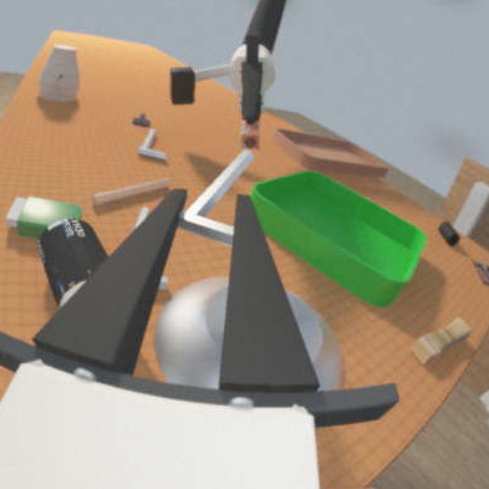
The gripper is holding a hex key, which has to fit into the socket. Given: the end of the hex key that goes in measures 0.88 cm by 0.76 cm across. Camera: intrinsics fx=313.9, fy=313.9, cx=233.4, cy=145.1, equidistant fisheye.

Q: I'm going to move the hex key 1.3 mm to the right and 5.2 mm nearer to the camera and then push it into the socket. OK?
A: No. That move goes the wrong way. Swing the hex key's tail end 22° to the right, pivoting on its leading end. Shift the hex key 1.3 mm to the right and 5.2 mm further from the camera. Then guide it straight in.

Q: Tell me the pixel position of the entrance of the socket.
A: (250, 142)

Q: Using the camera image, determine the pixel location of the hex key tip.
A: (247, 155)

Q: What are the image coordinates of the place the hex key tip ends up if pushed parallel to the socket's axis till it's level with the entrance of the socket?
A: (248, 135)

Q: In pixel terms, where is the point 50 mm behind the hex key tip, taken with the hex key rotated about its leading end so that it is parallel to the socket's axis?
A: (245, 209)
